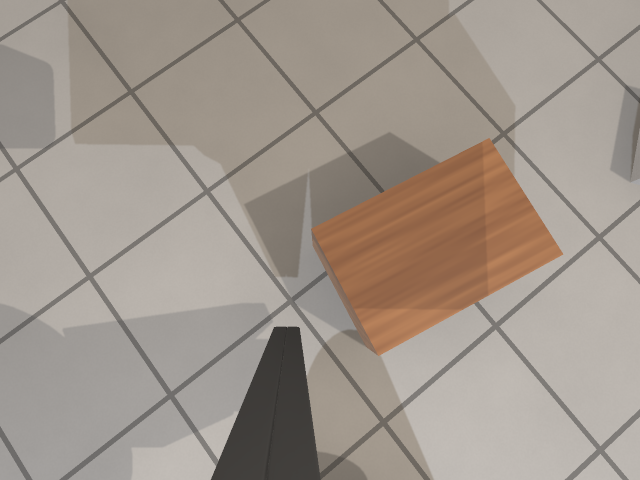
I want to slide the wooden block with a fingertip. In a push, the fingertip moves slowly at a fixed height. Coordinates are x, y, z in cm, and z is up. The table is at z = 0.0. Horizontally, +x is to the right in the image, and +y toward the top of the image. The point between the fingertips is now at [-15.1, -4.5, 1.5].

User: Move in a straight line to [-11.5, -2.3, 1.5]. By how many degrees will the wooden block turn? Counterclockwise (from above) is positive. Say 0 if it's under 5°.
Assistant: 0

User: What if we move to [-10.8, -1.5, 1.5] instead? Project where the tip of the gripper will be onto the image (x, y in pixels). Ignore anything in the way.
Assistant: [402, 250]

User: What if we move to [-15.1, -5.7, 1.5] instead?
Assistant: [286, 365]
